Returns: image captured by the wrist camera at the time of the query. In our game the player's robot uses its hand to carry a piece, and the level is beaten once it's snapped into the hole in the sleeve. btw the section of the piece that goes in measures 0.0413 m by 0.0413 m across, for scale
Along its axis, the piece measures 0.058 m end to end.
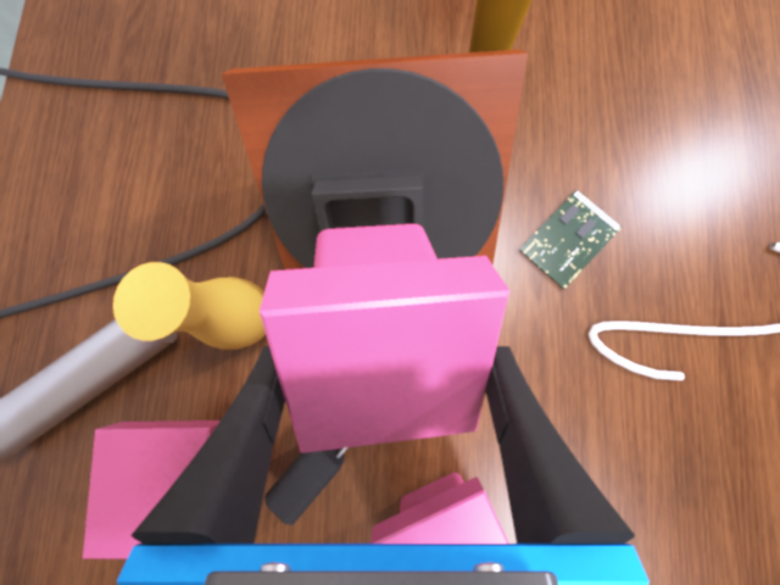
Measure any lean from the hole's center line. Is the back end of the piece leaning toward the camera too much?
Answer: Yes
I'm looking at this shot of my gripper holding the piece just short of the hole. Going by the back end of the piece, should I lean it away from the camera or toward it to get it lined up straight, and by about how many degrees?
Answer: Away from the camera, 5.7°
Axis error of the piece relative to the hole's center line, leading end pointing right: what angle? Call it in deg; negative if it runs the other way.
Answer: -6.8
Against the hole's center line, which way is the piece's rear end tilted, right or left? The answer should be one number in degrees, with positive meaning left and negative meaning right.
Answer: -6.8
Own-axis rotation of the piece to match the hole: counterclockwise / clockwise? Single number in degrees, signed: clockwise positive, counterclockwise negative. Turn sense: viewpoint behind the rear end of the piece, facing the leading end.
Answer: -3.3
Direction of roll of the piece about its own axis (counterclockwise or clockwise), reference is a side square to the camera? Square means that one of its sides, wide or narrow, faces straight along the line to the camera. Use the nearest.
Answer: Clockwise
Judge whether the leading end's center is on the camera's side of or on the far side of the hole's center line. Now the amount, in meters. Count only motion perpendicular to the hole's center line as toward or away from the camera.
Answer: 0.0079 m to the camera's side
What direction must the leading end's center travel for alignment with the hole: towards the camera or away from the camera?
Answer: Away
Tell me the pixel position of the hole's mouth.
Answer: (371, 238)
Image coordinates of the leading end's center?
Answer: (373, 271)
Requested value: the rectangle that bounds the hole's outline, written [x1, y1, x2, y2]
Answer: [322, 197, 414, 272]
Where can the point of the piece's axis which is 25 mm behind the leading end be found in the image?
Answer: (378, 309)
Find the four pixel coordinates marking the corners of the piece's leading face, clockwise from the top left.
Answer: (319, 231), (421, 225), (417, 304), (330, 311)
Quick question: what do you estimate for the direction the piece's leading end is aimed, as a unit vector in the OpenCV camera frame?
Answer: [-0.13, -0.57, 0.81]
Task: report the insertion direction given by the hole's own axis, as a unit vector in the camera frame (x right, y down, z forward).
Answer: [0.00, -0.65, 0.76]
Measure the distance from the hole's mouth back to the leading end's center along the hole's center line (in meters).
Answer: 0.0374
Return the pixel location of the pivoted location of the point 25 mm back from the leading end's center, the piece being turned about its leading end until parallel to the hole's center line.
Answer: (370, 314)
